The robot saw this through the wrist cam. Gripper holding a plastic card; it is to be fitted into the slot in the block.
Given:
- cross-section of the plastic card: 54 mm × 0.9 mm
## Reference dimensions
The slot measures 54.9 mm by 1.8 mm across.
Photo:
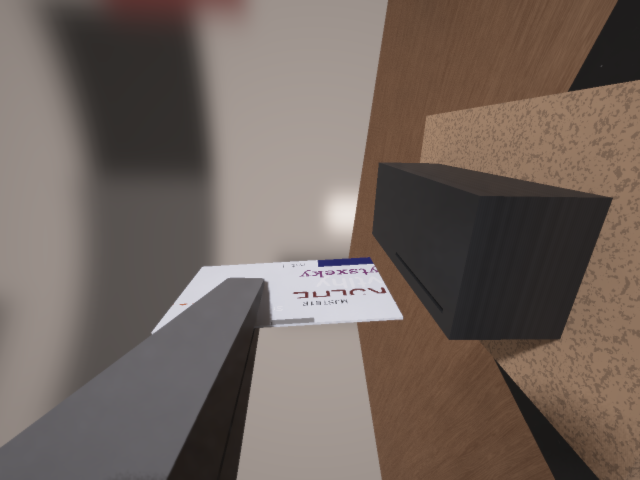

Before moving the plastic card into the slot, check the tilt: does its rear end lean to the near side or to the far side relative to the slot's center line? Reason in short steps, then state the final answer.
If it were straight, the plastic card would be seen about 74° from end-on
It's seen about 76° from end-on
Its rear end leans 76 - 74 = 2° to the far side, so its leading end points to the near side
Answer: Far side
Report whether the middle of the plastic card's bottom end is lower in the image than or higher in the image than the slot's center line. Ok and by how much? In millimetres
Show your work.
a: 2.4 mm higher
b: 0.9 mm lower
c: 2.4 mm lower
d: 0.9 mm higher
Leading end at x=383, y=282, slot at x=414, y=276
Gap along the axis ≈ 13.8 mm
Pushed straight in, it lands at x=415, y=282
Its miss has a component of 5.5 px toward the bottom of the picture
Scale that way ≈ 2.33 px/mm
Offset = 5.5 / 2.33 = 2.4 mm
Answer: c
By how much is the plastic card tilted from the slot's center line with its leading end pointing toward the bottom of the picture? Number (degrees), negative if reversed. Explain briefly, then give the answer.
Leading end at x=383, y=282
50 mm back along its center line: x=266, y=288
If it were straight, that would be at x=266, y=281
The difference has a component of 7.0 px toward the bottom of the picture
At about 2.38 px/mm, that's 7.0 / 2.38 = 2.9 mm
Its rear end leans asin(2.9 / 50) = 3° that way, so its leading end points toward the top of the picture
Answer: -3
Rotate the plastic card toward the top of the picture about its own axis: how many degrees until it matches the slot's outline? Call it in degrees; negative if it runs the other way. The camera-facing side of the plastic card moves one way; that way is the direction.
0
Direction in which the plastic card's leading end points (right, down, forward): [1.00, -0.06, 0.01]
